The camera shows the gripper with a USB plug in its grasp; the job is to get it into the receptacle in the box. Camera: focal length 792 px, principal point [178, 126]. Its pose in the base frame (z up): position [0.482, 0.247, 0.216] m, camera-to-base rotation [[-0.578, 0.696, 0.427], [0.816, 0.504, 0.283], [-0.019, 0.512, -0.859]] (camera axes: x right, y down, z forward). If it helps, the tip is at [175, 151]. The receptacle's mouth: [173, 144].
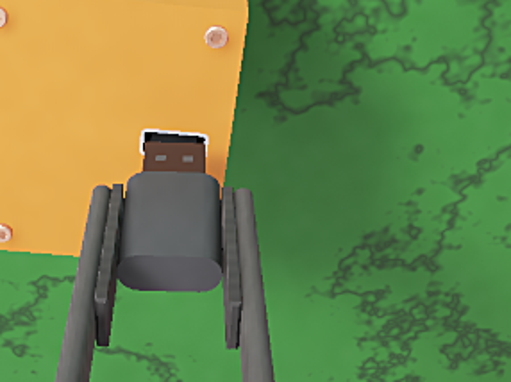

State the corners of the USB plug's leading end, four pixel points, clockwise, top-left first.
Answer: [145, 141], [205, 142], [204, 161], [145, 159]

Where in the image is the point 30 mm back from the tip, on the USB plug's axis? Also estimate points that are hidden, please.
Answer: [170, 252]

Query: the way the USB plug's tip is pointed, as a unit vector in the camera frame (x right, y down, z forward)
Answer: [0.02, -0.54, 0.84]

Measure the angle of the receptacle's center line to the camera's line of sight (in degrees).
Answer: 32 deg

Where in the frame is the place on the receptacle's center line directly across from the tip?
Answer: [172, 163]

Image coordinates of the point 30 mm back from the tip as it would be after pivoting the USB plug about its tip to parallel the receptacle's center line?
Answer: [171, 248]

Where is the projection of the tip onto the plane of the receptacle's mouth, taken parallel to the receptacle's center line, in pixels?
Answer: [175, 132]

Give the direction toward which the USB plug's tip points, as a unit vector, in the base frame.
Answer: [-0.03, -0.02, -1.00]

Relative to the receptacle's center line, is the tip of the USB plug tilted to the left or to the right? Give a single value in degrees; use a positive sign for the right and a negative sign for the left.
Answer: 0

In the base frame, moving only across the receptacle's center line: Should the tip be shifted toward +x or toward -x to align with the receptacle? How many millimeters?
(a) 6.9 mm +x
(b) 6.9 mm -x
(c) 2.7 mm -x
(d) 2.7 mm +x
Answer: d

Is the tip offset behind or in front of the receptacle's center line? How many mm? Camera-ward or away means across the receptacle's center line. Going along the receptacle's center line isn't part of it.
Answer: In front, 3.0 mm

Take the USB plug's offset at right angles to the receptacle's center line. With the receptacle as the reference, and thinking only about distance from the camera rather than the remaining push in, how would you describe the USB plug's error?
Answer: Closer to the camera than the target

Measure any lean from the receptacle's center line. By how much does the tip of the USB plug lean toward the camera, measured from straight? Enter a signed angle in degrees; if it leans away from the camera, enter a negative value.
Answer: 2°

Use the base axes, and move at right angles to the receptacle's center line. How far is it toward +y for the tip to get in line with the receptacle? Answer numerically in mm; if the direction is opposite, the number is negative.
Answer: +1.4
